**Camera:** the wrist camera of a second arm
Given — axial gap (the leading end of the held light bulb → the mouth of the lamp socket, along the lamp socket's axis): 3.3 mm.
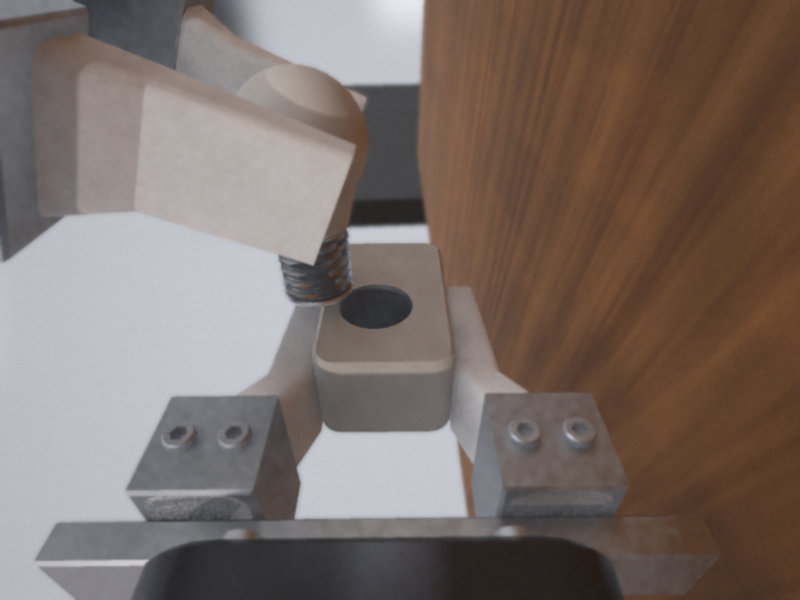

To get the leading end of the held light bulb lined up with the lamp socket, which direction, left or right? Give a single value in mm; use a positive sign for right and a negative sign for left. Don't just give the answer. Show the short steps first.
Leading end at (319,290), lamp socket at (375,305)
Gap along the axis ≈ 3.3 mm
Pushed straight in, it lands at (320,303)
Its miss has a component of 54.6 px left
Scale that way ≈ 4.96 px/mm
Offset = 54.6 / 4.96 = 11.0 mm
Final answer: 11.0
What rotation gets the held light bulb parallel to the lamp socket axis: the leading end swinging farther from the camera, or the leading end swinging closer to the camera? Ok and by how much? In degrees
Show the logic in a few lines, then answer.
Leading end at (319,290)
30 mm back along its center line: (298,133)
If it were straight, that would be at (297,137)
The difference has a component of 4.3 px farther from the camera
At about 1.87 px/mm, that's 4.3 / 1.87 = 2.3 mm
Its rear end leans asin(2.3 / 30) = 4° that way, so its leading end points closer to the camera
Final answer: 4° farther
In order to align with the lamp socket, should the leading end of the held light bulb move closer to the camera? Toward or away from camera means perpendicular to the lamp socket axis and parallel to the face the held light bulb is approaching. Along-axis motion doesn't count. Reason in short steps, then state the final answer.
Leading end at (319,290), lamp socket at (375,305)
Gap along the axis ≈ 3.3 mm
Pushed straight in, it lands at (320,303)
Its miss has a component of 6.8 px farther from the camera
Scale that way ≈ 2.94 px/mm
Offset = 6.8 / 2.94 = 2.3 mm
Final answer: Yes
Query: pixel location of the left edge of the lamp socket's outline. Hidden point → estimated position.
(339,308)
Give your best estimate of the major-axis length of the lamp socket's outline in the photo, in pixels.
74
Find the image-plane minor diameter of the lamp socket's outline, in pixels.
44
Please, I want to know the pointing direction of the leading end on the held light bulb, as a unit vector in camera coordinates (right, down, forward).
[0.02, 0.84, 0.54]
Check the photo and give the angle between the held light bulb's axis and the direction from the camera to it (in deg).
60
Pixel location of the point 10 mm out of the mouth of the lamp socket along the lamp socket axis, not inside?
(373,263)
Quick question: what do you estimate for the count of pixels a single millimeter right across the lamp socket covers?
4.9
